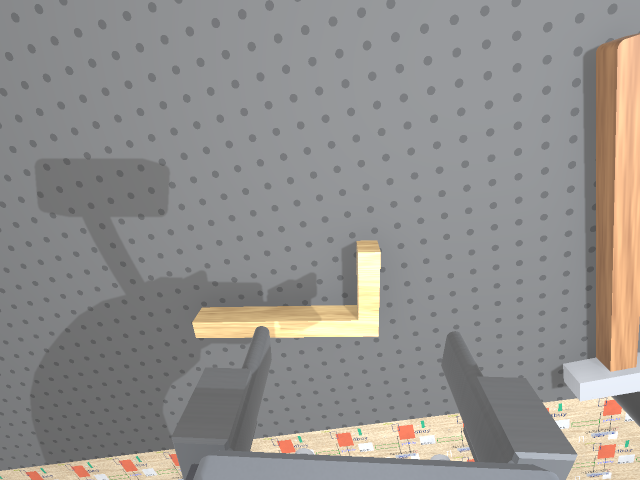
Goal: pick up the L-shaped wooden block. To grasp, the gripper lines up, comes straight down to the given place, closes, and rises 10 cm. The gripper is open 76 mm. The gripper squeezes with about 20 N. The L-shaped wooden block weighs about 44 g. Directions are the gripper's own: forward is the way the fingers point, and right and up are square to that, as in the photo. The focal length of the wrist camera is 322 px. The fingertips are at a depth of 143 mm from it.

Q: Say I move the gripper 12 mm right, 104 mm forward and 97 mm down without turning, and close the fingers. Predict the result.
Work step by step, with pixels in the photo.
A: Open fingertips: [315, 349] and [404, 352]
Their height above the table: 17 mm
Way in: clear.
Between the pads: nothing. They close 7 mm to the side of it.
Answer: The fingers miss it, and close on air.
